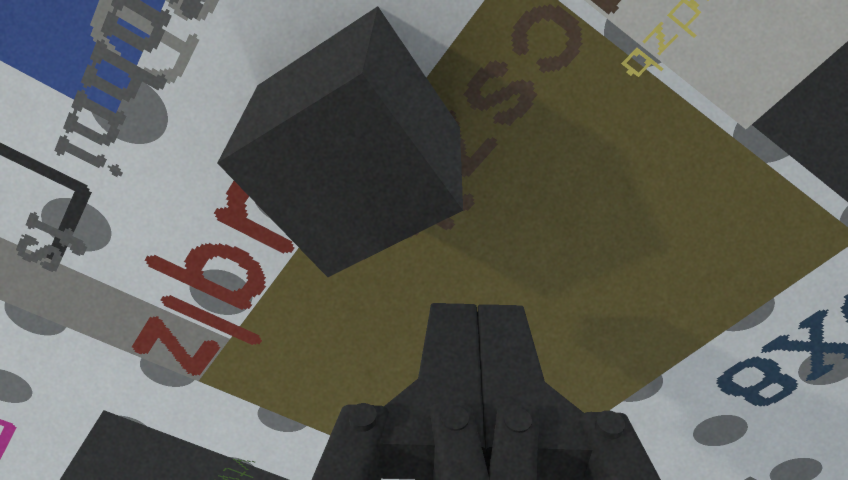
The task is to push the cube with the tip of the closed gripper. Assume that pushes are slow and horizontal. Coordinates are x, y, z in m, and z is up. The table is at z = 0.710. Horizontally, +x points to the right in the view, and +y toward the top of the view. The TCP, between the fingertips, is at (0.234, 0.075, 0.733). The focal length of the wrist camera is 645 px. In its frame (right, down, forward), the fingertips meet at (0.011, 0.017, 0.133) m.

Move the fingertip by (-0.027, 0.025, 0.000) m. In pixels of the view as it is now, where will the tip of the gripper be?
(336, 224)

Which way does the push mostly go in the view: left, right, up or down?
left

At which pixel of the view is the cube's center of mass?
(352, 143)

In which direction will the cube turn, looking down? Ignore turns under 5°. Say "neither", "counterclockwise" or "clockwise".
clockwise

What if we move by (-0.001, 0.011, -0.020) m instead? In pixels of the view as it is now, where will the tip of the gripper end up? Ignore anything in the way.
(471, 220)
